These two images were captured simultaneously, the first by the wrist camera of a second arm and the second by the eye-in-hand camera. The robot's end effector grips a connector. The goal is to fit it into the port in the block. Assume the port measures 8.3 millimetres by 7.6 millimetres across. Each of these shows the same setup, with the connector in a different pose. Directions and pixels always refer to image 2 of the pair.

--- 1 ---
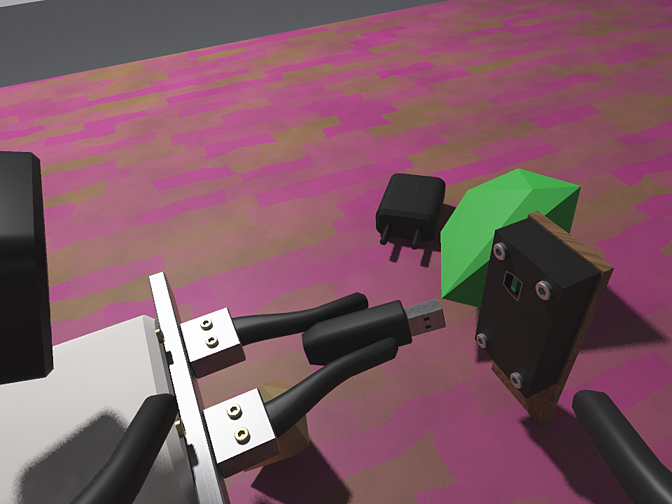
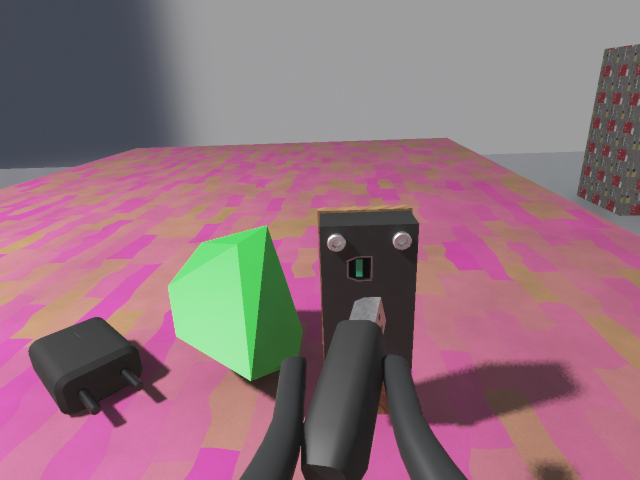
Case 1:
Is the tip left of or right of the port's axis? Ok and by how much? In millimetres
1 mm right

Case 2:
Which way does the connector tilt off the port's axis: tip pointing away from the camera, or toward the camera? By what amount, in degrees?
7° toward

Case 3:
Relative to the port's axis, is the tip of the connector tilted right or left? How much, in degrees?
17° right
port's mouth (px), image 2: (359, 268)
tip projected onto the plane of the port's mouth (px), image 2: (360, 263)

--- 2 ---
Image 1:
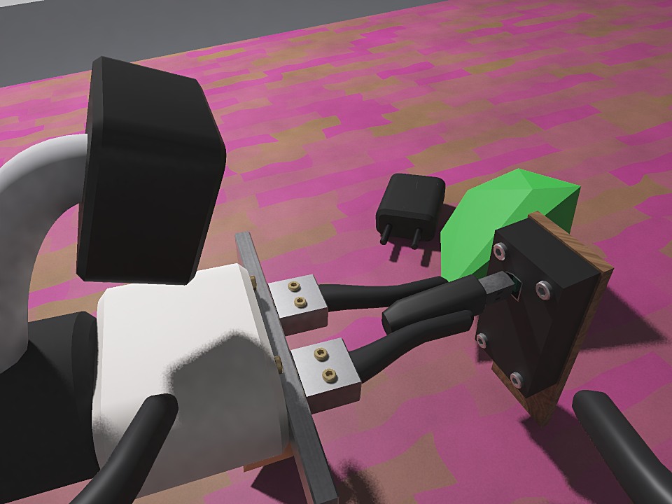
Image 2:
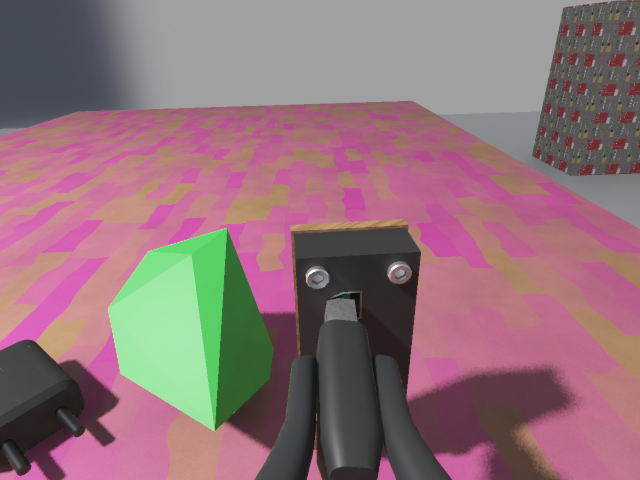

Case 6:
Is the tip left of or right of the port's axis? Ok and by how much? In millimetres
2 mm left

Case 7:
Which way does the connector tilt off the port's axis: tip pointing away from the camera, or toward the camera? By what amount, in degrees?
2° toward

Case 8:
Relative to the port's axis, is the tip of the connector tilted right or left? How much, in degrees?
5° right
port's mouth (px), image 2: (346, 306)
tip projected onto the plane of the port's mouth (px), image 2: (338, 308)

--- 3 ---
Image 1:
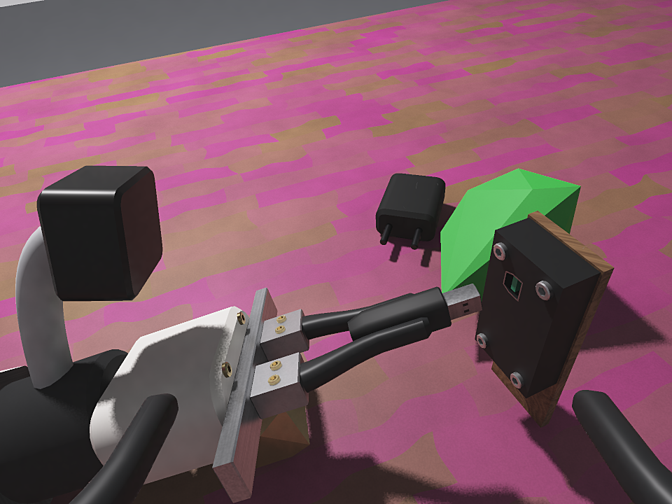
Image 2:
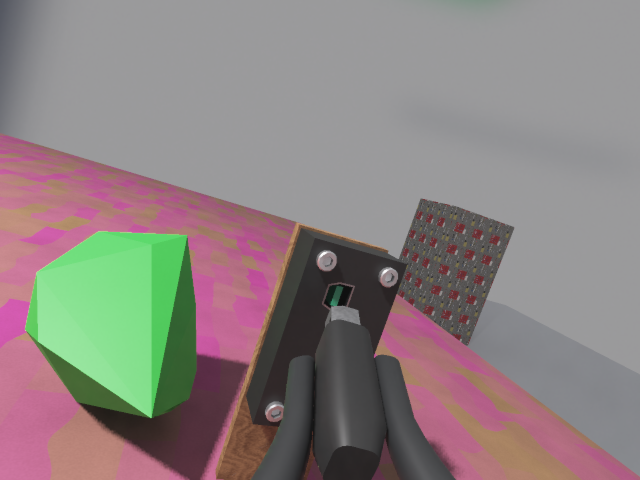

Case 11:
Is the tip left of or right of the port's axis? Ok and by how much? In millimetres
4 mm left

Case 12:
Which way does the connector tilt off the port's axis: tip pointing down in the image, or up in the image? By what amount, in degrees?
7° up

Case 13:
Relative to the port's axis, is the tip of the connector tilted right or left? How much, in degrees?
18° right
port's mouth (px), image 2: (337, 297)
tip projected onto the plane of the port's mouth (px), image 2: (326, 302)
